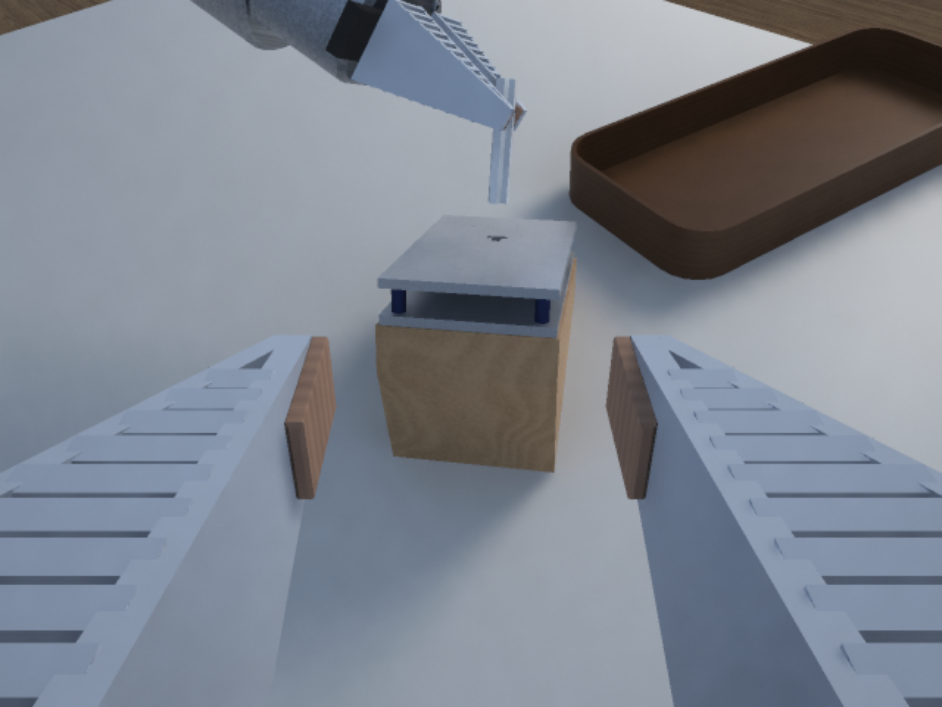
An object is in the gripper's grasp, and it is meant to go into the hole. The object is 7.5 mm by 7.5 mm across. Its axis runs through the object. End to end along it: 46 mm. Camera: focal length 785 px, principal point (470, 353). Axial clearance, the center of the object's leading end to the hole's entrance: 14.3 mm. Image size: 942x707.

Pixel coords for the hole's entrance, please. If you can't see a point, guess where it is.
(496, 238)
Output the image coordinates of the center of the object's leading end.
(495, 203)
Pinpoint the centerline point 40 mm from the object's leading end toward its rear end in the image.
(503, 94)
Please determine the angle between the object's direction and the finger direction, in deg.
62 degrees
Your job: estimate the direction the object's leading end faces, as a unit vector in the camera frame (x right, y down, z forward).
[-0.06, 0.95, 0.29]
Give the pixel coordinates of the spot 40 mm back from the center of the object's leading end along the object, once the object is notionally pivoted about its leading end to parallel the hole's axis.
(498, 94)
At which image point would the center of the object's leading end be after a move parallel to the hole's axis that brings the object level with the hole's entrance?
(494, 239)
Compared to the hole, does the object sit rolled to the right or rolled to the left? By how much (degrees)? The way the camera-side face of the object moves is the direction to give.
Can't tell exactly from this view: probably between 26 degrees left and 9 degrees right. A closer look or another angle would help.
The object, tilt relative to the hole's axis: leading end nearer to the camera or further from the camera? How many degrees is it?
Nearer, 4 degrees
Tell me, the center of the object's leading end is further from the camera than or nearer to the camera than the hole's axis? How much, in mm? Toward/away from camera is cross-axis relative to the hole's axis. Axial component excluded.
Hard to tell from this view: probably between 11 mm nearer and 0 mm. I'd look again from closer, or from another side.
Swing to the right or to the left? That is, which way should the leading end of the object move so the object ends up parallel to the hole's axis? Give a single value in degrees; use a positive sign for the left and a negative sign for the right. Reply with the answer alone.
-3
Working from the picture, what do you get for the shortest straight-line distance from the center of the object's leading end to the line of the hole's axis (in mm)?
2 mm
